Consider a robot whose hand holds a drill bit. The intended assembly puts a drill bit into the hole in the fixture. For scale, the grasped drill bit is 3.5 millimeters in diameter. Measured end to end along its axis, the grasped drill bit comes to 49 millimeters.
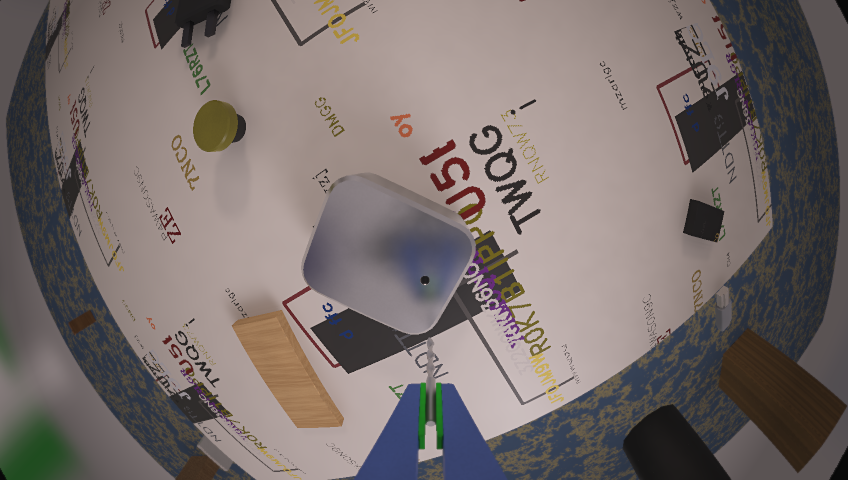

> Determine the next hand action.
Move the drill bit 2.8 mm to the left and 27.2 mm toward the viewer. Then guide it straight in.
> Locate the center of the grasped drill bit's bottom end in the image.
x=430, y=340
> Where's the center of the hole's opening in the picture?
x=424, y=280
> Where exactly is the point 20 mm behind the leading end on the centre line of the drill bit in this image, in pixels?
x=430, y=367
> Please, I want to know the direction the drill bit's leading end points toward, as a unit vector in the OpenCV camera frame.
[0.04, -0.24, 0.97]
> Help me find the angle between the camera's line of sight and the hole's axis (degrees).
23
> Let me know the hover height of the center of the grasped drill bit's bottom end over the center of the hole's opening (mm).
5.3
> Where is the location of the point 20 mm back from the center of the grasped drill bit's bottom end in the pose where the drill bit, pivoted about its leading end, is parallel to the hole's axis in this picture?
x=430, y=367
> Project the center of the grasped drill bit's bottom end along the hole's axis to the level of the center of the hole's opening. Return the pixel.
x=430, y=333
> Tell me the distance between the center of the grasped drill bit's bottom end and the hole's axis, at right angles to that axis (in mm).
27.3
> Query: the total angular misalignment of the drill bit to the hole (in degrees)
0
